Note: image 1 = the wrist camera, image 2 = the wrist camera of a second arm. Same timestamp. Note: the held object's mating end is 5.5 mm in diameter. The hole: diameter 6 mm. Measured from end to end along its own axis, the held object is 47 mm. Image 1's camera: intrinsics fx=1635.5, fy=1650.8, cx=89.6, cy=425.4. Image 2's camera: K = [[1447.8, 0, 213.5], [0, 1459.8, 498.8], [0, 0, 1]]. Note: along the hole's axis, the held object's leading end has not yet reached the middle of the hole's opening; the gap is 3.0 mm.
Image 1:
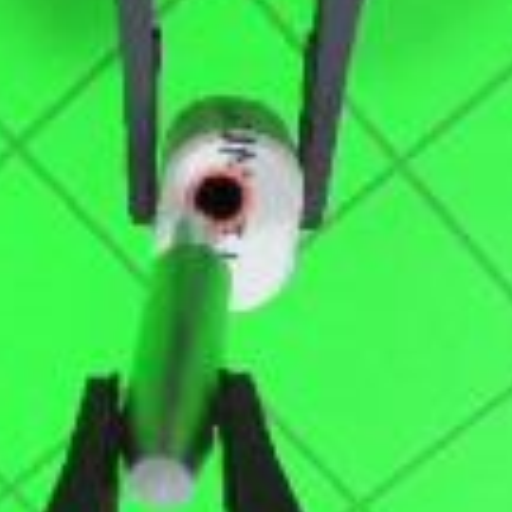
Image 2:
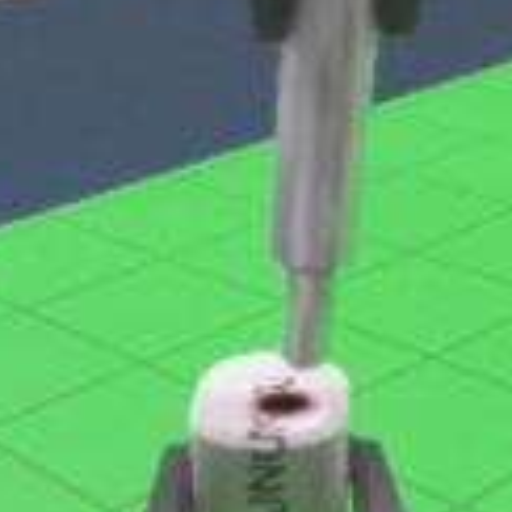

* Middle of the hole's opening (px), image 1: (218, 198)
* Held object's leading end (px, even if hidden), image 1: (198, 231)
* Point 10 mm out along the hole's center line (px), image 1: (221, 226)
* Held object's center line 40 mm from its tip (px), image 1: (166, 436)
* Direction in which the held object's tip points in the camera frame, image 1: [0.13, -0.58, 0.80]
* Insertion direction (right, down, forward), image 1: [0.04, -0.44, 0.90]
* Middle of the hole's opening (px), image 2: (283, 404)
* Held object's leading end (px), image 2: (304, 365)
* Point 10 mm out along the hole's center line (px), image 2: (281, 315)
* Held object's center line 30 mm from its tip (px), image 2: (326, 69)
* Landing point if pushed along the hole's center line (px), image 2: (304, 391)
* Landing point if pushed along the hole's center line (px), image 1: (197, 222)
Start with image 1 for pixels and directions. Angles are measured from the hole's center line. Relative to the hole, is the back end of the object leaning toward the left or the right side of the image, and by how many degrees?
Toward the left side, 6 degrees
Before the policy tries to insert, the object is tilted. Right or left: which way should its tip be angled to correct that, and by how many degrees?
Left, 6 degrees
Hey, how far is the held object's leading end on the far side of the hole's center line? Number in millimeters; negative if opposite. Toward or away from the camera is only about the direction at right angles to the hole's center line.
2.7
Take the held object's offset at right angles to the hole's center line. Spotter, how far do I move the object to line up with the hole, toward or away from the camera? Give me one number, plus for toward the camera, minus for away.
+2.7 mm
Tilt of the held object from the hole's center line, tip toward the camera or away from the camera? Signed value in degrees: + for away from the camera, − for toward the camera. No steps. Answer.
-9
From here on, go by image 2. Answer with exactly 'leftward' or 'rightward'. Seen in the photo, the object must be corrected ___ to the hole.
leftward
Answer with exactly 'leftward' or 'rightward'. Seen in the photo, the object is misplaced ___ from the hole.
rightward
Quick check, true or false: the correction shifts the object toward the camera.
True
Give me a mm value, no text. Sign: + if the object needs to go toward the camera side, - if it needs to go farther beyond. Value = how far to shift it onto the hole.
3.0
